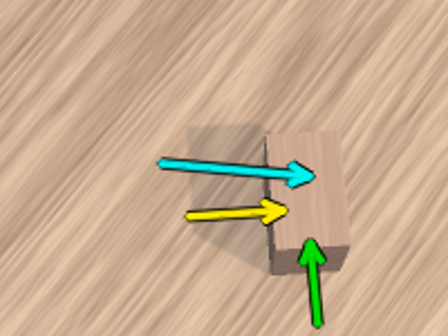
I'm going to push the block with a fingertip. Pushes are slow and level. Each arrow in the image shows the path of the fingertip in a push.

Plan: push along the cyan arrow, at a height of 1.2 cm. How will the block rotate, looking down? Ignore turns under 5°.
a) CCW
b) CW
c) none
b
